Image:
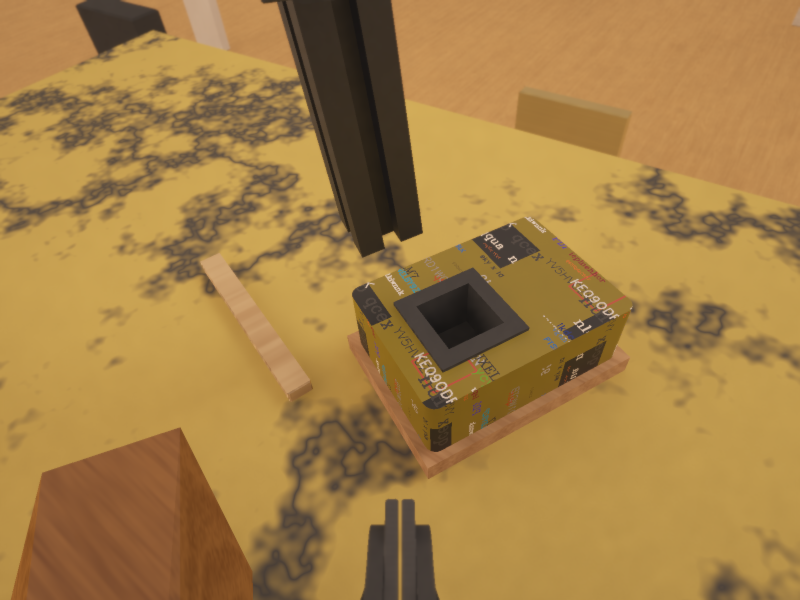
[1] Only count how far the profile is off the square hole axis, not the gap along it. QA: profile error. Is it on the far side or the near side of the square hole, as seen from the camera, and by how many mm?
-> Far side, 18 mm
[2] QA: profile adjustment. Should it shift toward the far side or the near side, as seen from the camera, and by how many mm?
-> Near side, 18 mm
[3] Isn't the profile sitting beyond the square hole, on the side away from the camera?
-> Yes
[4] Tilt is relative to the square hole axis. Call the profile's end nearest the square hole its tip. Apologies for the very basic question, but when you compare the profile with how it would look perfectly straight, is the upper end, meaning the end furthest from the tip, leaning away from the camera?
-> No
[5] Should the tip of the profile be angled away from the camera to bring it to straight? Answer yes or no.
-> no
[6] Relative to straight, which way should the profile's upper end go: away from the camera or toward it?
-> Its upper end should go away from the camera.
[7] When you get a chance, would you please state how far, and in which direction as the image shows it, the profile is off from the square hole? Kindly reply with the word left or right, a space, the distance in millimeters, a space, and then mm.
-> left 24 mm
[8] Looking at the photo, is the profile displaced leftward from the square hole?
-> Yes
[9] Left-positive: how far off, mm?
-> 24 mm
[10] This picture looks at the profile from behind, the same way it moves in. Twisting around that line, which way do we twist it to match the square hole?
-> Counterclockwise.
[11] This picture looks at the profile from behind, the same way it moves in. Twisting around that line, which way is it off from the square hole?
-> Clockwise.
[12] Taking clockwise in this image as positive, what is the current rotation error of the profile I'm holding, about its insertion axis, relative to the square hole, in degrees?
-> +5°
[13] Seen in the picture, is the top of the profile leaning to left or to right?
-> left
